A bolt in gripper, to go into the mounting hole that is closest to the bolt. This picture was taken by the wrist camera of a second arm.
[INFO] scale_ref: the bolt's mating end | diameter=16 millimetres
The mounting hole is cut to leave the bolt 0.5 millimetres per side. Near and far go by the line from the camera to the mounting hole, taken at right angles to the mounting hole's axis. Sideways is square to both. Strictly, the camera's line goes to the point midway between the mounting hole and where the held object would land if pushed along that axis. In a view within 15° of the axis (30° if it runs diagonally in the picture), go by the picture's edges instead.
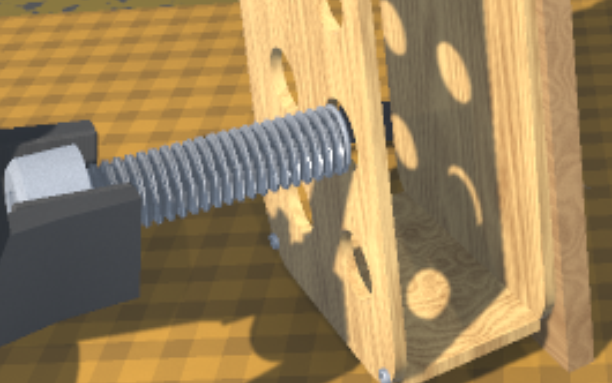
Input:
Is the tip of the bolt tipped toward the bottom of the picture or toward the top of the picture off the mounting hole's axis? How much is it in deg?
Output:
4° down

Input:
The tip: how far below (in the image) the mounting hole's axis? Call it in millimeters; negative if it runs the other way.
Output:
0.5
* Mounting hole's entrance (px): (341, 134)
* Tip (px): (338, 137)
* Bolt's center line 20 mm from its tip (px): (253, 160)
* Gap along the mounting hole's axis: 0.6 mm
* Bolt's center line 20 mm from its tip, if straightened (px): (255, 166)
